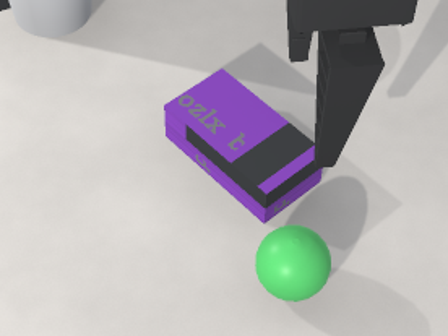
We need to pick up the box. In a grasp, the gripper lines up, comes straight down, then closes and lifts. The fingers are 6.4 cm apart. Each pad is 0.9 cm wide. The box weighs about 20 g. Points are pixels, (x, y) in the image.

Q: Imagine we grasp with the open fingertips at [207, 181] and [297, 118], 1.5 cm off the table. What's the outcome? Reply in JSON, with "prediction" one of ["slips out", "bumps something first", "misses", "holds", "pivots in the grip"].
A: {"prediction": "holds"}
